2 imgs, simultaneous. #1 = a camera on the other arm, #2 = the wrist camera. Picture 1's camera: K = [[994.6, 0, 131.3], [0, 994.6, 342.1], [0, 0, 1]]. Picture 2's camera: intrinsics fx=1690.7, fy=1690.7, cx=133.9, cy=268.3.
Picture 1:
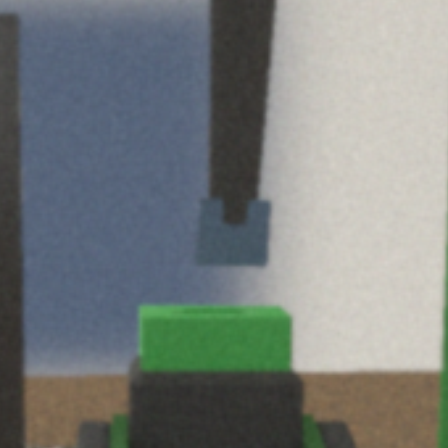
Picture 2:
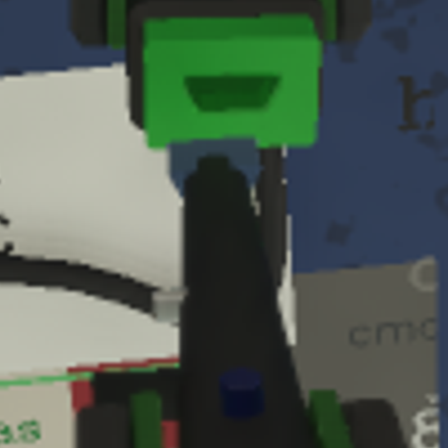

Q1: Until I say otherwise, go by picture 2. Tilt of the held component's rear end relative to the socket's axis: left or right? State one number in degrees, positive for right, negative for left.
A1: -1.0
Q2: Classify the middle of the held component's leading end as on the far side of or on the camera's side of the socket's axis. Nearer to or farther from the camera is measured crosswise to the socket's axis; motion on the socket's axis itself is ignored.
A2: Far side
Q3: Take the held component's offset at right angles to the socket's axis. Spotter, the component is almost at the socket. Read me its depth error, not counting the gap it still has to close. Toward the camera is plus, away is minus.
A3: -3.6 mm
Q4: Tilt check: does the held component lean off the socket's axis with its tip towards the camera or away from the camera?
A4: Away
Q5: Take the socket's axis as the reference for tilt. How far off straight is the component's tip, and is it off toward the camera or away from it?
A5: 3.4°, away from the camera
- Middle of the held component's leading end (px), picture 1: (230, 264)
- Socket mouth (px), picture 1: (213, 311)
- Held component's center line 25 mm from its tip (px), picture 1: (240, 57)
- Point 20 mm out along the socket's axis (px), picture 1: (215, 144)
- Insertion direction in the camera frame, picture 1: [0.00, 0.99, 0.16]
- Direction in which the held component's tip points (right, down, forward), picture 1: [-0.03, 0.98, 0.21]
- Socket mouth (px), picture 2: (231, 94)
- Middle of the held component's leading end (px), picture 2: (212, 152)
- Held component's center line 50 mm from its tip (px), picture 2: (240, 402)
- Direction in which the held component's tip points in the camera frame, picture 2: [0.00, -0.43, 0.90]
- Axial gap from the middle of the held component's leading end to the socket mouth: 5.4 mm
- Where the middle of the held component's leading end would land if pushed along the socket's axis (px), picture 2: (208, 130)
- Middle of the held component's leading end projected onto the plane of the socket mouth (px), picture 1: (229, 307)
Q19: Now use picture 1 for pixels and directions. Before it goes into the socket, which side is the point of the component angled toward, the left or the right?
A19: It's angled toward the left.
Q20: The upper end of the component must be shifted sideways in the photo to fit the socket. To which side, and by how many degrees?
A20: Left, 1.9°
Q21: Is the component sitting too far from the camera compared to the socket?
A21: Yes
